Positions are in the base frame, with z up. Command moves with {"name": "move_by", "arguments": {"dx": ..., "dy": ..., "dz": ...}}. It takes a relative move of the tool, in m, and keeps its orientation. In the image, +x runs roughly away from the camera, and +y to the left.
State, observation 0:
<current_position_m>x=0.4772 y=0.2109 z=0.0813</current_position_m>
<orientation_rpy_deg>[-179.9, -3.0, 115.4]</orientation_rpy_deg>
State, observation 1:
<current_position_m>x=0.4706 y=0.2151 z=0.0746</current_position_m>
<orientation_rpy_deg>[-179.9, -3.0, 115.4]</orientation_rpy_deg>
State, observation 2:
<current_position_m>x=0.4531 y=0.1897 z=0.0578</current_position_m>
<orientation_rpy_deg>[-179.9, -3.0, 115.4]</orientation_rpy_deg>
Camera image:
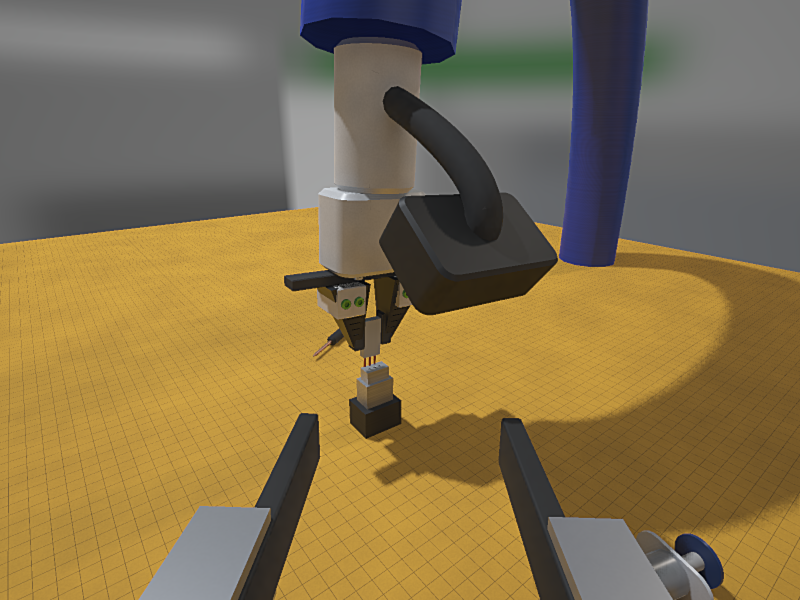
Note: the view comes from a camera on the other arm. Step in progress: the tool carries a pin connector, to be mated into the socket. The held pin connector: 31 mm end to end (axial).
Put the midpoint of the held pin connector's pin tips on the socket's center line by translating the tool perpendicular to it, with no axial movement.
{"name": "move_by", "arguments": {"dx": 0.0016, "dy": -0.0032, "dz": 0.0000}}
